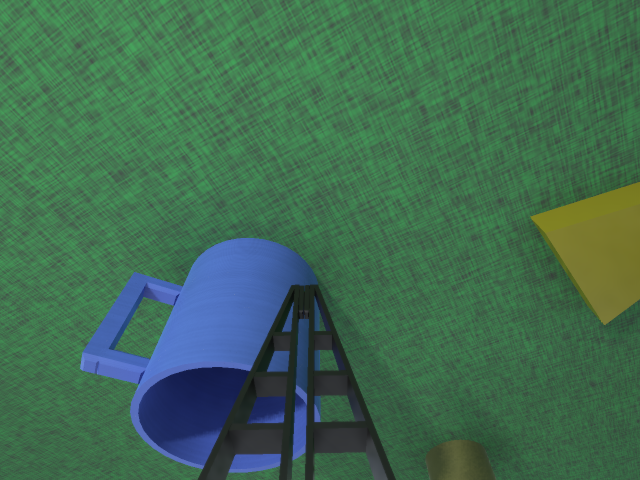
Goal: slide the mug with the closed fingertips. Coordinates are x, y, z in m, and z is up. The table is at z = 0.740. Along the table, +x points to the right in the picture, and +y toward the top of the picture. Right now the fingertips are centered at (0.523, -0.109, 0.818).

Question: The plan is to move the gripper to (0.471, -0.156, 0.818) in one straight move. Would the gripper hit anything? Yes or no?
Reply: Yes
